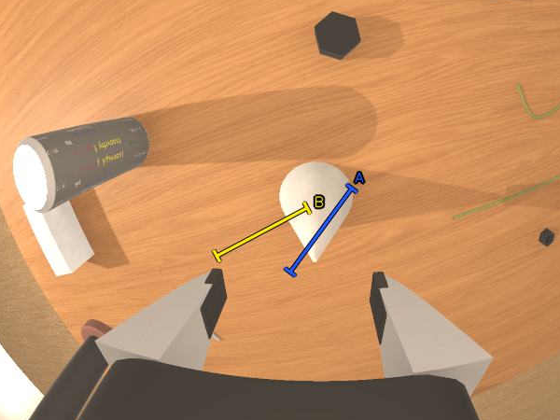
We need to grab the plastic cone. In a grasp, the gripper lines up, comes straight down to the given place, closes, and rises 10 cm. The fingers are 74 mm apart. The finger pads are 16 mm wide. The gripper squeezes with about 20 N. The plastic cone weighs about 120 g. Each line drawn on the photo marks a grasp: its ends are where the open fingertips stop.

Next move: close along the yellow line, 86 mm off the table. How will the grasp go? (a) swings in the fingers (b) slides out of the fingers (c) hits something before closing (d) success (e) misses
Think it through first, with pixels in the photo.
Open fingertips: (216, 256) and (307, 207)
Way in: clear.
Between the pads: nothing. They close 7 mm to the side of it.
Answer: e
